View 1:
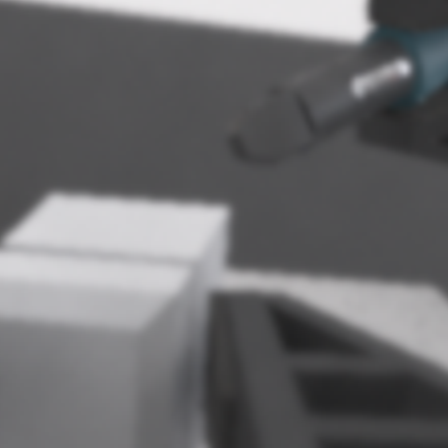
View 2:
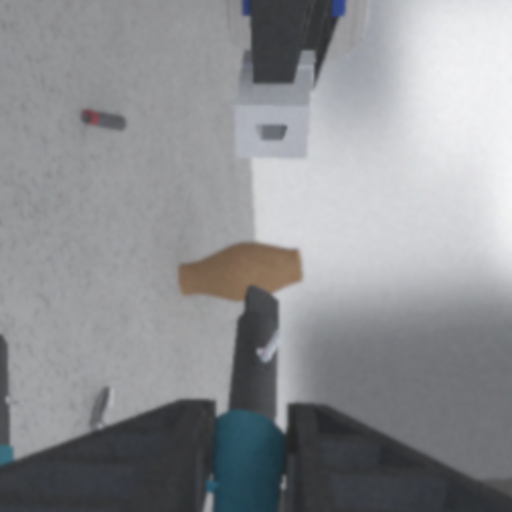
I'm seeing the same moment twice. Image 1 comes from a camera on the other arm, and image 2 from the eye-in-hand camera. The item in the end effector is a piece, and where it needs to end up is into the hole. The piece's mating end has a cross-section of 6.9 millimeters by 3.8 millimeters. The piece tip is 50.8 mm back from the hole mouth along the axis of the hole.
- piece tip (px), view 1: (237, 146)
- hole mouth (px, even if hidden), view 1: (134, 305)
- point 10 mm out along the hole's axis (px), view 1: (158, 269)
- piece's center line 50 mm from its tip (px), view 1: (408, 59)
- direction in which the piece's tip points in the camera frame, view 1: [-0.59, 0.34, -0.74]
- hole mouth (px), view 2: (271, 132)
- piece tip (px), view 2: (260, 292)
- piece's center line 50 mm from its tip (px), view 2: (249, 458)
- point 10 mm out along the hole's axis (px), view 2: (267, 160)
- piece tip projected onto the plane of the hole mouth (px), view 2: (280, 129)
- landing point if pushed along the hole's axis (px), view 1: (146, 282)

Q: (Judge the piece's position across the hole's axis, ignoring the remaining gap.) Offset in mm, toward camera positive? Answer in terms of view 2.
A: 1.1 mm

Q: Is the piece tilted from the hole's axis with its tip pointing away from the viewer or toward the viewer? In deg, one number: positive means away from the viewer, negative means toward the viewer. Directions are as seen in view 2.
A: 18.6

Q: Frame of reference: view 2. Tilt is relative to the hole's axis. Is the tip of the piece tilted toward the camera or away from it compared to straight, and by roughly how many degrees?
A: Away from the camera, 18.6°

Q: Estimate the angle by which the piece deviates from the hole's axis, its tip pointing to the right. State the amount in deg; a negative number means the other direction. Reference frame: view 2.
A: -1.3

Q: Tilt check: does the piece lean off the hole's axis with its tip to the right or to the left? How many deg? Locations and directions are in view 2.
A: left, 1.3°

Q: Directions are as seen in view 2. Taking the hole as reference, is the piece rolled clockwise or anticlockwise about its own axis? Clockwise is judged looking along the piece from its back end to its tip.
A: clockwise

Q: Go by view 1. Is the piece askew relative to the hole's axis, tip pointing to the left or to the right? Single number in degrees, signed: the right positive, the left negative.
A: -18.3

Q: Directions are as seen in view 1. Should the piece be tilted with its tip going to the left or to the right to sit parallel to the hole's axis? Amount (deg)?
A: right, 18.3°

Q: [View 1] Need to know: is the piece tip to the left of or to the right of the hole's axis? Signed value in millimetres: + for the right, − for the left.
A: 0.9

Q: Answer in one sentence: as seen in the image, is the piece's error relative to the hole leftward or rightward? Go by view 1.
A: Its error is rightward.
